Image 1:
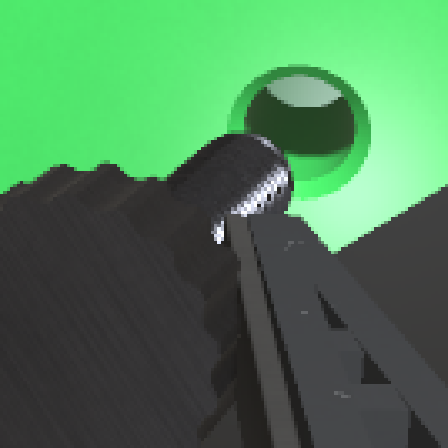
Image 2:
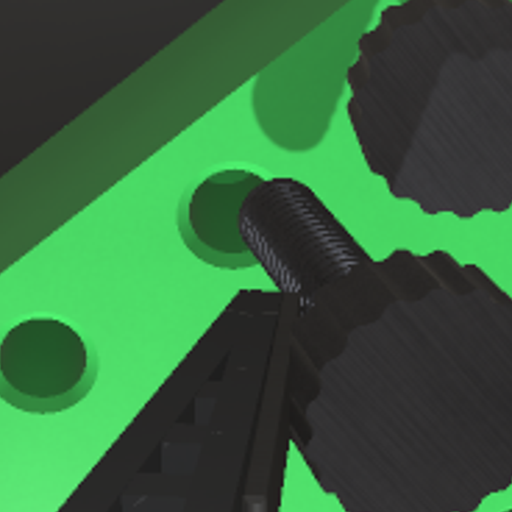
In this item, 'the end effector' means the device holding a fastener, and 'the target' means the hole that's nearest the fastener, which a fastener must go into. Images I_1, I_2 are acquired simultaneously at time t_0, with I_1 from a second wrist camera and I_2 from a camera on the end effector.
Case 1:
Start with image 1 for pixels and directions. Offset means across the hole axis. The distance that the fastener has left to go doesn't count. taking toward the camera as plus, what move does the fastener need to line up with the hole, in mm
+3.1 mm
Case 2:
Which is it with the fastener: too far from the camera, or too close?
Too far from the camera, 3.1 mm.
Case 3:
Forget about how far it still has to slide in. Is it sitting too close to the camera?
No
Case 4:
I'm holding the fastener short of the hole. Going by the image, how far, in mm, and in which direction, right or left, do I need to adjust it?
4.4 mm, right
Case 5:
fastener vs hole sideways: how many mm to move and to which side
4.4 mm, right
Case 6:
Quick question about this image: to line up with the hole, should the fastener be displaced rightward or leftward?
It should be displaced rightward.
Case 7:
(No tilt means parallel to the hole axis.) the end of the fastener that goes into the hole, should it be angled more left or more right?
left
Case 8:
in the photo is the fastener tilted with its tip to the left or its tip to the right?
right
